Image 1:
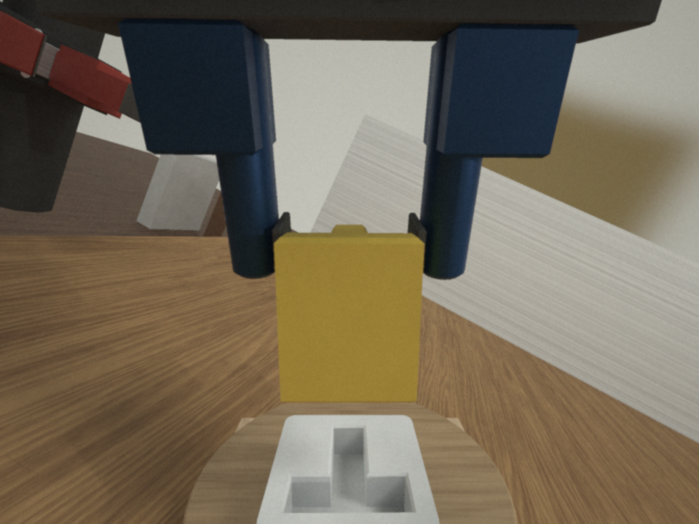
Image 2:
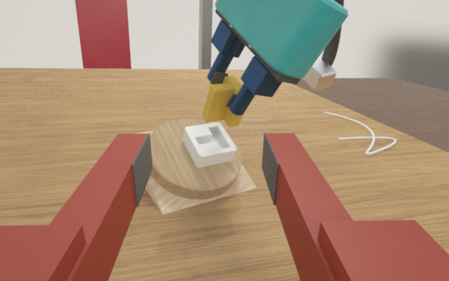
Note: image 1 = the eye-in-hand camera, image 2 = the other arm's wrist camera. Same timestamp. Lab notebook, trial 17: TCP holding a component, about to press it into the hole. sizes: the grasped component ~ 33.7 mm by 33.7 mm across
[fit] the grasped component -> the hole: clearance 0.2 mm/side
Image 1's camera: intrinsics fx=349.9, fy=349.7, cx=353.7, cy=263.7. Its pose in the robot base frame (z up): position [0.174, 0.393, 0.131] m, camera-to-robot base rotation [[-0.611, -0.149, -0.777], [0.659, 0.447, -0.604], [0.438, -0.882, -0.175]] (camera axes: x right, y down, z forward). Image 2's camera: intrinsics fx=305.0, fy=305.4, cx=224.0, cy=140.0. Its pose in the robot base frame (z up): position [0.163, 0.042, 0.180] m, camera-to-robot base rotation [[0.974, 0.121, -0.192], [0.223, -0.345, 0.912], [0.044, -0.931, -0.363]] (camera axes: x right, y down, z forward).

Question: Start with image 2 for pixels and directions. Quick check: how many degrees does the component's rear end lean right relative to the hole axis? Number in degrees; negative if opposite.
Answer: 0
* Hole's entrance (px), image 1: [348, 461]
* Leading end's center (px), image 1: [348, 371]
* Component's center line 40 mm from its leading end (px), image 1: [349, 236]
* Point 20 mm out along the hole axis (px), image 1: [348, 404]
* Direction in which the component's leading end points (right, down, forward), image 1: [-0.01, 0.98, 0.21]
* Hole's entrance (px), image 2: [210, 138]
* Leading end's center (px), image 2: [217, 118]
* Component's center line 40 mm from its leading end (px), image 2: [227, 87]
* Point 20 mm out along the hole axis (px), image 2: [215, 125]
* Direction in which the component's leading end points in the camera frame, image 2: [-0.27, 0.70, 0.67]
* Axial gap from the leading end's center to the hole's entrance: 31 mm
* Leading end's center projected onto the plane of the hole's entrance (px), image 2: [210, 138]
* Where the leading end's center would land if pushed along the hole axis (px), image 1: [348, 461]
